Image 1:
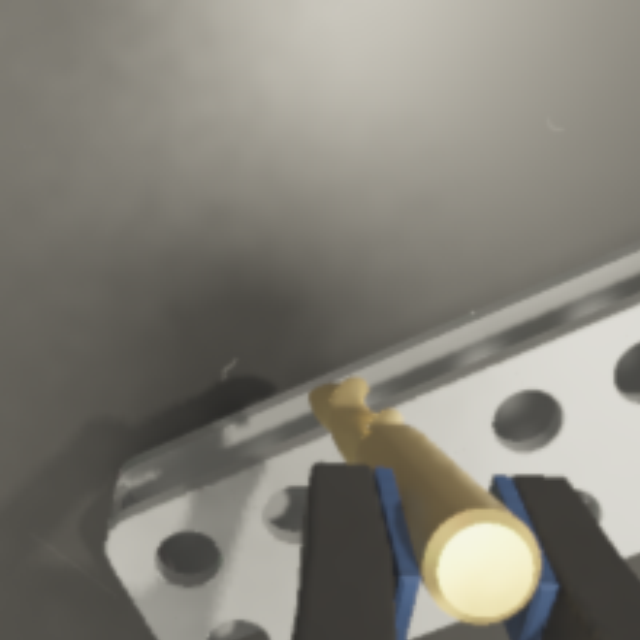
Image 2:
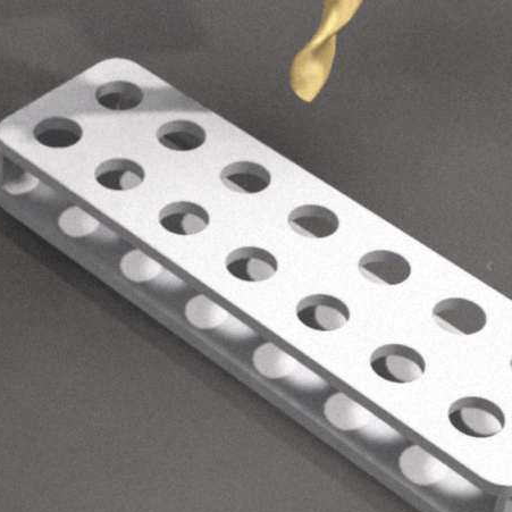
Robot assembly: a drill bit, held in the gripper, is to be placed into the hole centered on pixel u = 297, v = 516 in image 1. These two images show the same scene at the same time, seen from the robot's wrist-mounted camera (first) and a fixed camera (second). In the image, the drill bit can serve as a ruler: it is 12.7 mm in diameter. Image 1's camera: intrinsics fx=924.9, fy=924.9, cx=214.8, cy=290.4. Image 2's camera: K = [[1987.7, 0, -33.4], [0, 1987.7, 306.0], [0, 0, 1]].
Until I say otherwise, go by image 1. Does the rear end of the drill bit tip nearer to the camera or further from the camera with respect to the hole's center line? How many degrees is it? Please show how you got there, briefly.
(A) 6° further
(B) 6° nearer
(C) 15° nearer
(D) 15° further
Leading end at (337, 395)
50 mm back along its center line: (387, 454)
If it were straight, that would be at (378, 533)
The difference has a component of 69.2 px nearer to the camera
At about 5.36 px/mm, that's 69.2 / 5.36 = 12.9 mm
Its rear end leans asin(12.9 / 50) = 15° that way, so its leading end points further from the camera
Answer: C

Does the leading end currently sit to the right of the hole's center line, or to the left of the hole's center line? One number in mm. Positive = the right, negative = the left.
14.5

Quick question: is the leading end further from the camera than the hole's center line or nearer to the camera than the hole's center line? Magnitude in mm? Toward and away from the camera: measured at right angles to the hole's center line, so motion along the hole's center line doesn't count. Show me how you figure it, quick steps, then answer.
Image 1: leading end at (337, 395), hole at (297, 516)
Image 2: leading end at (300, 89), hole at (181, 134)
Let g be the gap along the axis, d the offset away from image 1's camera, and s the offset to the right in image 1
s ≈ 14.5 mm
In image 1 it looks -23.4 mm out along the axis: 0.56 g + 0.83 d - 0.05 s = -23.4
In image 2 it looks 17.5 mm out along the axis: 0.77 g - 0.38 d - 0.51 s = 17.5
Solving: g = 14.1 mm, d = -36.9 mm
Answer: nearer, 36.9 mm

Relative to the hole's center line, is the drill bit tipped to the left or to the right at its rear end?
right
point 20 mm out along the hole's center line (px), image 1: (305, 567)
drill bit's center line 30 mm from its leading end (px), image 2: (333, 16)
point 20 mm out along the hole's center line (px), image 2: (184, 87)
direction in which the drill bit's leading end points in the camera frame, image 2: [-0.25, 0.73, 0.64]
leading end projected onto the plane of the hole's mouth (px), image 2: (296, 122)
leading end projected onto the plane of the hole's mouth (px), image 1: (329, 367)

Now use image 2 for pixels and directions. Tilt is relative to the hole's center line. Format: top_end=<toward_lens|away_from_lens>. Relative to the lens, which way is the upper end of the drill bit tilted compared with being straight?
top_end=away_from_lens

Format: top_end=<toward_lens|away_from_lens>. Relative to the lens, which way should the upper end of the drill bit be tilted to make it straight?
top_end=toward_lens

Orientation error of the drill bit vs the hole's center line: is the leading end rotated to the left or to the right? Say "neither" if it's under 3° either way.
left

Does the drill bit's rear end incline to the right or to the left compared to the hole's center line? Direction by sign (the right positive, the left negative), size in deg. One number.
15
